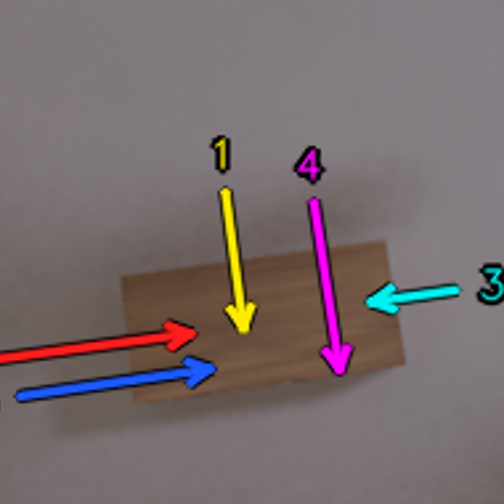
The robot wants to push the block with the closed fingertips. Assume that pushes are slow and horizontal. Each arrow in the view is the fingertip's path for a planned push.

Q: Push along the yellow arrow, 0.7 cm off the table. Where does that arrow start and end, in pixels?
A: From (225, 191) to (243, 328)

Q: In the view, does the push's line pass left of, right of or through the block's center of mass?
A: Left of it

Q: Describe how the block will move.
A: It slides, and turns counterclockwise by about 20° (seen from above).
